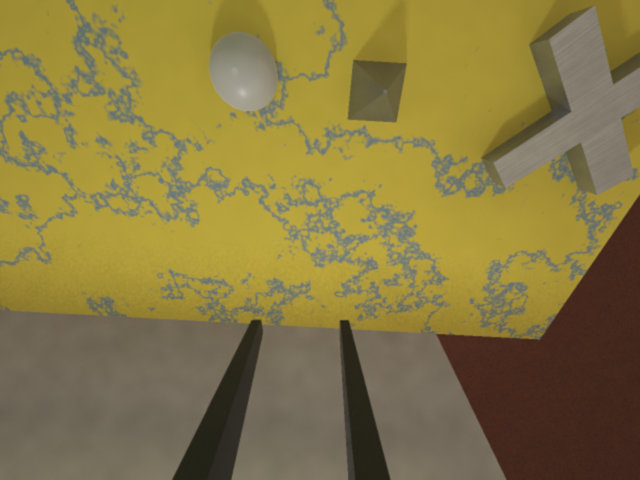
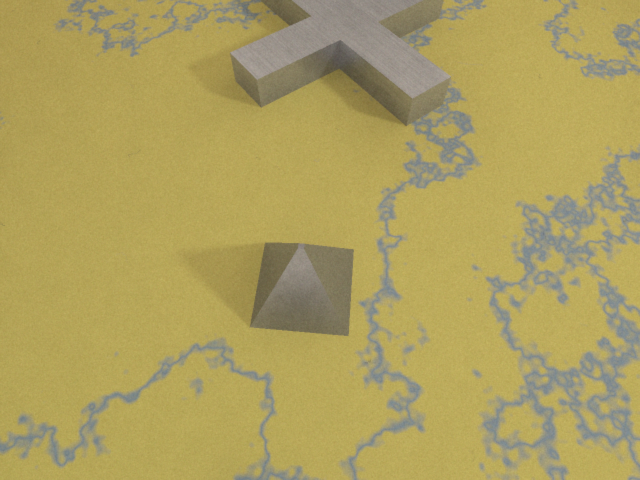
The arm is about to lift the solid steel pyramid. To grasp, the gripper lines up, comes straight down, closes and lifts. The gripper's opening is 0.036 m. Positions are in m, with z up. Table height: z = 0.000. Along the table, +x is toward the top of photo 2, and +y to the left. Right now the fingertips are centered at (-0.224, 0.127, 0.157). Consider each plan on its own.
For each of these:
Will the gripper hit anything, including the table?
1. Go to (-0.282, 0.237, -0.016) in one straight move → Yes.
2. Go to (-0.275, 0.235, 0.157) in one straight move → No.
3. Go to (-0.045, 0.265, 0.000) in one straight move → Yes.
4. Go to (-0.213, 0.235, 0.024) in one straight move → No.
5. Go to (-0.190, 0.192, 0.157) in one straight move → No.
